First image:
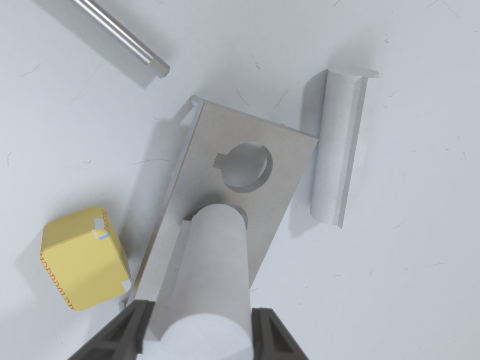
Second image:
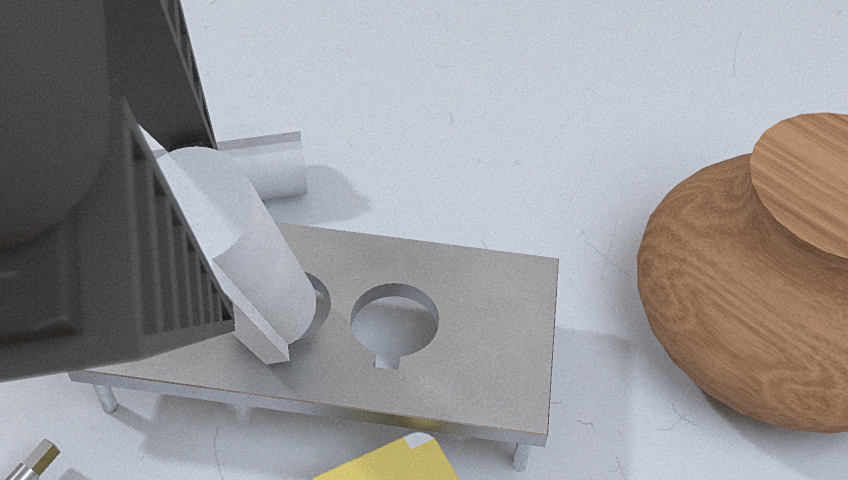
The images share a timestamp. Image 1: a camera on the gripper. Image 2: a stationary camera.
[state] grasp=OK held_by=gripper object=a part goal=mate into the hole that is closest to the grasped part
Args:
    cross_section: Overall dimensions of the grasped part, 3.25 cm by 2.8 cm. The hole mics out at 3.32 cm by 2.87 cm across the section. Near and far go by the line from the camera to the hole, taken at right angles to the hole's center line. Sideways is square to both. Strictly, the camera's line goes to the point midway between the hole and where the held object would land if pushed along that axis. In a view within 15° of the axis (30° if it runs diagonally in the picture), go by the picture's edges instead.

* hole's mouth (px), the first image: (223, 226)
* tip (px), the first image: (218, 229)
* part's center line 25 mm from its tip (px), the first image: (216, 251)
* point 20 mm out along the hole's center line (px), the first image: (235, 247)
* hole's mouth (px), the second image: (286, 304)
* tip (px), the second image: (271, 304)
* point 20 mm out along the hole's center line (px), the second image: (281, 267)
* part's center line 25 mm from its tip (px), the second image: (254, 284)
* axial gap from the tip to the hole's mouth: 9 mm
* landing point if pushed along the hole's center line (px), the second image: (273, 320)
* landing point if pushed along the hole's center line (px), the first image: (213, 220)
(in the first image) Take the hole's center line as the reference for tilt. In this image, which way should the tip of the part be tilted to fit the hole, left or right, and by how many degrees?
Left, 13 degrees
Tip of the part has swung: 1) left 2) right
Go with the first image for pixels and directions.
2
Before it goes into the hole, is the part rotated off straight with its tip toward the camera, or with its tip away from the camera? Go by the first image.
It's rotated with its tip away from the camera.
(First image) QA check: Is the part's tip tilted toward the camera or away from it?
The tip is tilted 18° away from the camera.
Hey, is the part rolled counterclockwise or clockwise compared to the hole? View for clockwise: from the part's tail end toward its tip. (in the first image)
counterclockwise
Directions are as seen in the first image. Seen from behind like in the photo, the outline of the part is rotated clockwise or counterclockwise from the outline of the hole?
counterclockwise
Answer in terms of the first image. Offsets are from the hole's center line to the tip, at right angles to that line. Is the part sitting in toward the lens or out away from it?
in
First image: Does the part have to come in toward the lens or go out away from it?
out
